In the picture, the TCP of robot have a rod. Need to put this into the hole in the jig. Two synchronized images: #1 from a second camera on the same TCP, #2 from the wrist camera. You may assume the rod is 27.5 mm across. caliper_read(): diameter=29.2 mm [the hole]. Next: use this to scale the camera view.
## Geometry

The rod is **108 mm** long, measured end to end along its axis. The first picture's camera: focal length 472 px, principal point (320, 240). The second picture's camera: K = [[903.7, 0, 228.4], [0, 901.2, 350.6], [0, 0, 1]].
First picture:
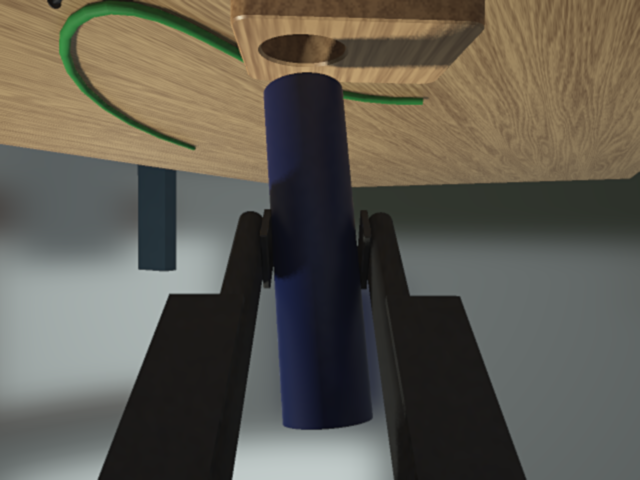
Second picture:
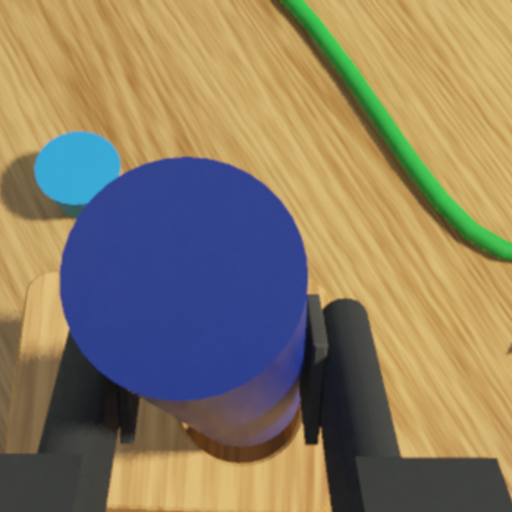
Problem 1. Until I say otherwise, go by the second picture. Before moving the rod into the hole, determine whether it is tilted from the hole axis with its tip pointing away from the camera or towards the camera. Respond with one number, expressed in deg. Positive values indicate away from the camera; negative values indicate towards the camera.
13
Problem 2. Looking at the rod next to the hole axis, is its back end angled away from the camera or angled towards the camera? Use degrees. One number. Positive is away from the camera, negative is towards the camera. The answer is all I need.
-13
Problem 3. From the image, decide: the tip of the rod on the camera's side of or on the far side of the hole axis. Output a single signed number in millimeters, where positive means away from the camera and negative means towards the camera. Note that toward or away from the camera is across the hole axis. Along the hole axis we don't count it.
-0.5
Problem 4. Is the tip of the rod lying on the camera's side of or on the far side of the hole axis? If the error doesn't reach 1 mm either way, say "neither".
neither
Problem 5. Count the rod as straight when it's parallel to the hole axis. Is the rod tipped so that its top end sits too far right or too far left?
left
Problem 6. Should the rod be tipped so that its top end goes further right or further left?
right
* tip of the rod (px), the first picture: (303, 93)
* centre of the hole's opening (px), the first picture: (303, 52)
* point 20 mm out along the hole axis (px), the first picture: (302, 110)
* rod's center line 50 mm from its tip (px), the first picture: (313, 234)
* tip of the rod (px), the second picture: (241, 386)
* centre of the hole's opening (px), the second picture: (240, 403)
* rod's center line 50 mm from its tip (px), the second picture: (223, 353)
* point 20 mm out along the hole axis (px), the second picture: (242, 375)
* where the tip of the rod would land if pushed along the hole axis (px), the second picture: (239, 405)
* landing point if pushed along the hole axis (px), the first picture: (303, 51)
